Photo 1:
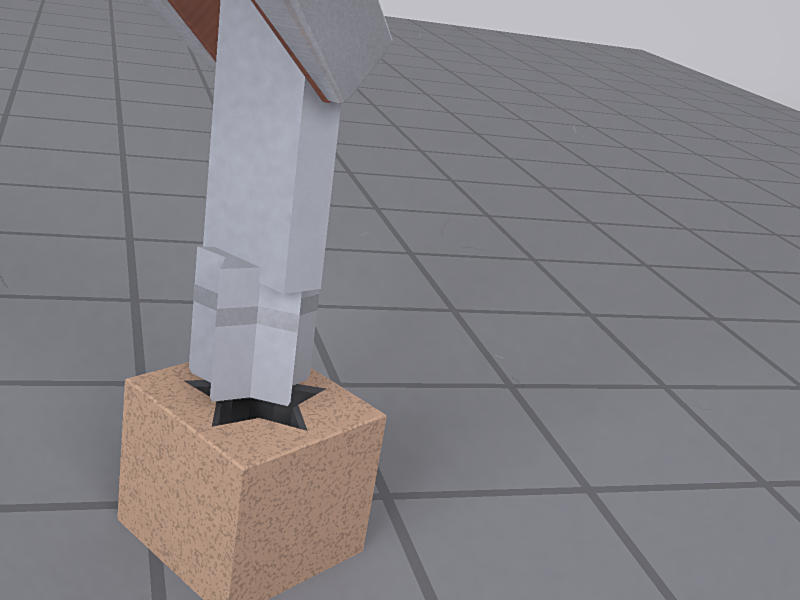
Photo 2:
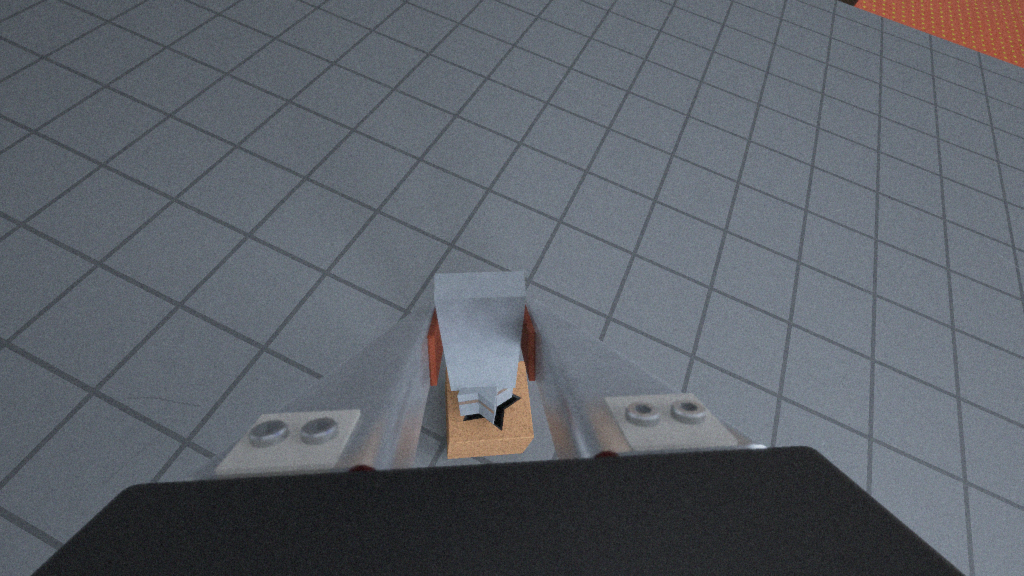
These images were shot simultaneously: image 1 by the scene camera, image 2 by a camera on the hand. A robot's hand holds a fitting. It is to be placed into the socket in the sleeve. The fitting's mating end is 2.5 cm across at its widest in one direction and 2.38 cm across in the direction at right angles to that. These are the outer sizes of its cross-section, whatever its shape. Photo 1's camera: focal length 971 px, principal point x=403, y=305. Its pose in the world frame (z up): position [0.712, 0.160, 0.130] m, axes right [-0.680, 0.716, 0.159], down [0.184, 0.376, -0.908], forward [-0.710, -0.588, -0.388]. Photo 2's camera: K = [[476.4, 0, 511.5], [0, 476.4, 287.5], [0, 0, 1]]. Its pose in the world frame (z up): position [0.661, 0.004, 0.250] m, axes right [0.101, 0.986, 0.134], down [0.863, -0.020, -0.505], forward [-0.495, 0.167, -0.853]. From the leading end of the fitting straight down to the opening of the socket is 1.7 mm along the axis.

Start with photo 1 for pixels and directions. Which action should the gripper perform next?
Swing the fitting's upper end 5.9° toward the camera, pivoting on its tip. Roll it 2.4° counterclockwise, as seen from its upper end. Shift the fitting 2 mm right and 2 mm toward the camera. Then push it straight in.

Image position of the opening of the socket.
x=257, y=396

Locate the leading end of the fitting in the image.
x=249, y=383

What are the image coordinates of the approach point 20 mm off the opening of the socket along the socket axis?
x=267, y=307

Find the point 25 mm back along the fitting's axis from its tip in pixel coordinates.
x=260, y=266

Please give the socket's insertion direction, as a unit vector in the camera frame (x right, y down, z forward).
[-0.16, 0.91, 0.39]

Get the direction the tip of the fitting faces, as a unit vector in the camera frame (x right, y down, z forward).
[-0.13, 0.95, 0.29]

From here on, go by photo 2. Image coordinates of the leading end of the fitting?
x=483, y=399

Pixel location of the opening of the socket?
x=488, y=399

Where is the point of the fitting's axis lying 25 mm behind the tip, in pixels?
x=483, y=378

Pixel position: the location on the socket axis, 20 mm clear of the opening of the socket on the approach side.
x=493, y=385

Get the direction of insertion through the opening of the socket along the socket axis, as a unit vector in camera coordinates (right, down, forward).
[-0.13, 0.50, 0.85]

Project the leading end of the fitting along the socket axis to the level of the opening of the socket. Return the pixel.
x=483, y=400

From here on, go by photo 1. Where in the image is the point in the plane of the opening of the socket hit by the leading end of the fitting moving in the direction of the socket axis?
x=248, y=390
